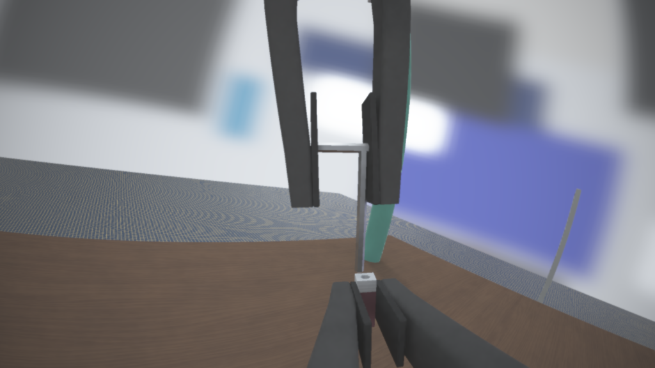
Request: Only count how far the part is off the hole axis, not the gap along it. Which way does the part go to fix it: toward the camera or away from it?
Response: Away from the camera, 2.6 mm.
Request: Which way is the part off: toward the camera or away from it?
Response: Toward the camera, 2.6 mm.
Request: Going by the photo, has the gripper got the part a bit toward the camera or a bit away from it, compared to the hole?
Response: A bit toward the camera, 2.6 mm.
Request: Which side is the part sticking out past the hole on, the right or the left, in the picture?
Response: left
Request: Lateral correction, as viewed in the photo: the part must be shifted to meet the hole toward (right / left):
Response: Right
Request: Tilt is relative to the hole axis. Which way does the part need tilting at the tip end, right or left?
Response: Right
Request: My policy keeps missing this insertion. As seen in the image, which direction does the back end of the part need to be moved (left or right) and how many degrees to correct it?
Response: Left, 2 degrees
